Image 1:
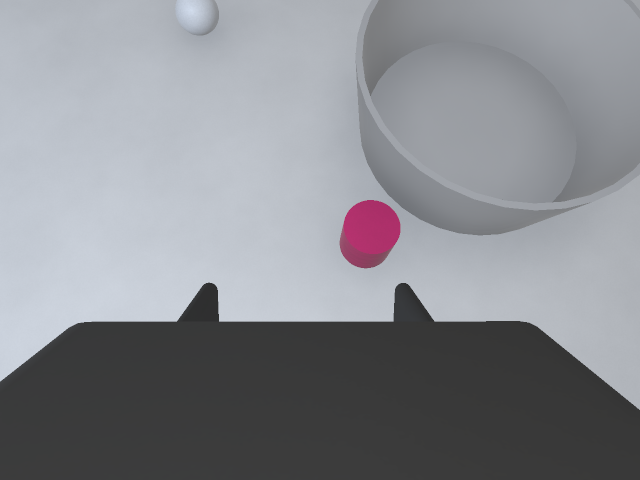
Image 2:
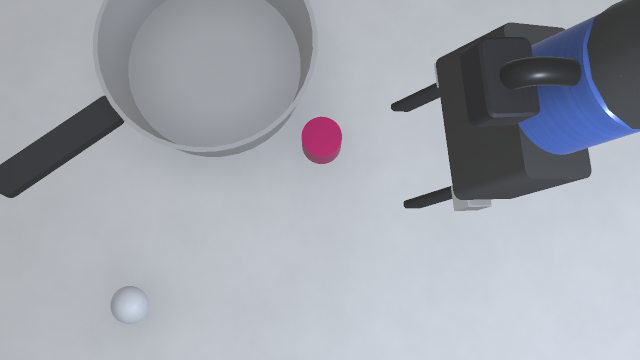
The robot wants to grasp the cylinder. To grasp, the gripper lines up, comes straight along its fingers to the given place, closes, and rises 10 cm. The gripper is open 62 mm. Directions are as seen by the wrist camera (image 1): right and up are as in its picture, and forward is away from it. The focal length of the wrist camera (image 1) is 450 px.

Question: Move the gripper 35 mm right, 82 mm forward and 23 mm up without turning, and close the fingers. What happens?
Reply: It slips out of the fingers as they lift.
